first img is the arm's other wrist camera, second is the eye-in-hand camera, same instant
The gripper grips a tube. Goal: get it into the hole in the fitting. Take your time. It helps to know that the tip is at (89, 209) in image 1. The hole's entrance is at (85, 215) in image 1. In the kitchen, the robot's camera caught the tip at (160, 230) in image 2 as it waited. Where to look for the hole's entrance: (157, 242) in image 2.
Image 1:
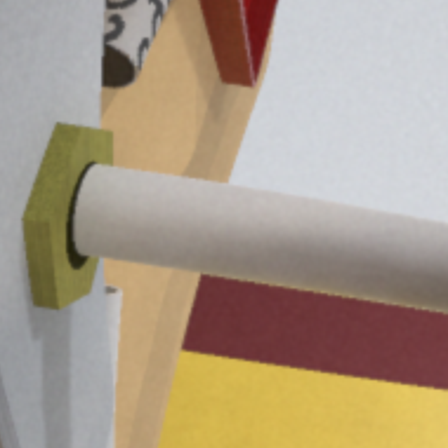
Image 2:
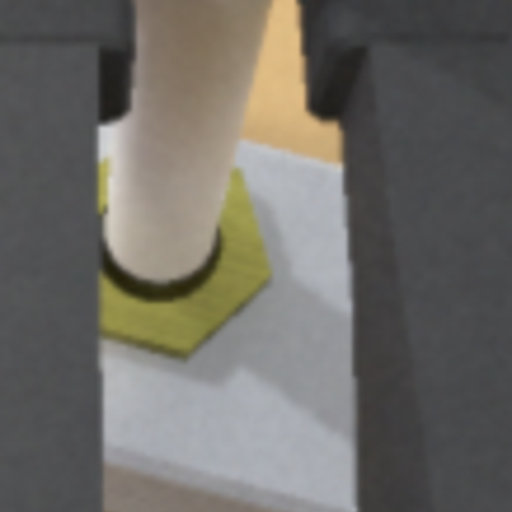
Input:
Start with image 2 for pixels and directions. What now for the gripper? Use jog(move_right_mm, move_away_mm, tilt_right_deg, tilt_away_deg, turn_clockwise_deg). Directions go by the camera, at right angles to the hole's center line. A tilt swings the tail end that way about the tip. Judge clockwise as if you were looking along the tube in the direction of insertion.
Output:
jog(-0.1, -1.1, 0, 0, 0)

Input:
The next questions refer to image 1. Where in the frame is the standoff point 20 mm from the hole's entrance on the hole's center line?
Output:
(259, 242)

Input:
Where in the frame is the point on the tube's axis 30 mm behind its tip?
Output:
(352, 251)

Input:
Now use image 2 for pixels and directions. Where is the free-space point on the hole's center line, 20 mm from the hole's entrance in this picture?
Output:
(171, 154)

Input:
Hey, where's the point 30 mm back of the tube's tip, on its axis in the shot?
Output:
(183, 84)

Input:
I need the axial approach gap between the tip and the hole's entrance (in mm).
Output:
0 mm

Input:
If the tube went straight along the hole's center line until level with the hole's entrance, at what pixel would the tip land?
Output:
(160, 231)

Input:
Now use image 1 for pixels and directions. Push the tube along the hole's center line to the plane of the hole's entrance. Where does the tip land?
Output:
(88, 209)

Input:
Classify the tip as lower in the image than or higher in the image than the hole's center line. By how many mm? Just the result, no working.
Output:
Higher, 1 mm

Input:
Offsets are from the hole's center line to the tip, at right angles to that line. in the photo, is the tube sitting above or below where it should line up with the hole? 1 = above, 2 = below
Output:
1
